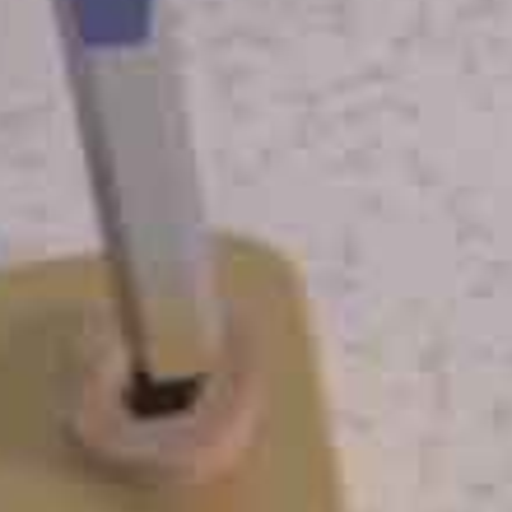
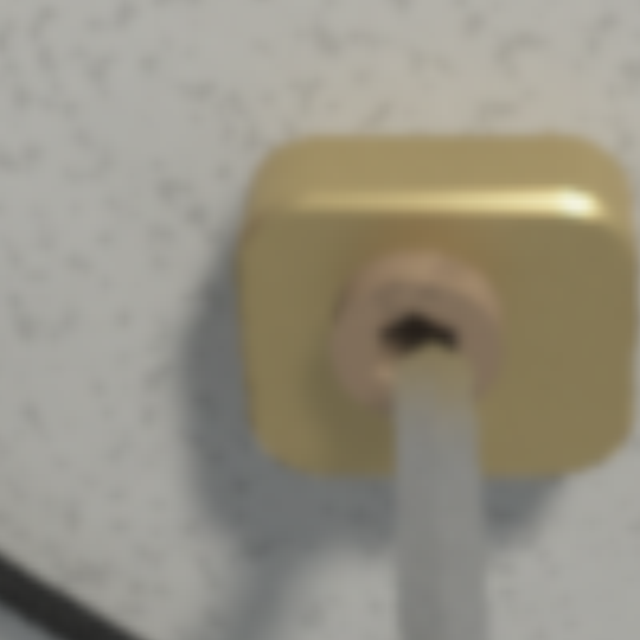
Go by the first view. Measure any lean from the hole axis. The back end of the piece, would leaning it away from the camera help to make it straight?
Yes
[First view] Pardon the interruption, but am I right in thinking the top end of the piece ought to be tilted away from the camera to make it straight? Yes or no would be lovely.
Yes
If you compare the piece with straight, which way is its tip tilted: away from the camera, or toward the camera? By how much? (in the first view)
Away from the camera, 3 degrees
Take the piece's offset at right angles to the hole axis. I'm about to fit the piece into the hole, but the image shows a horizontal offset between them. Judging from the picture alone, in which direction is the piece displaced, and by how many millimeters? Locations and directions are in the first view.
Right, 2.1 mm.
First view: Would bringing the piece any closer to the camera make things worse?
Yes
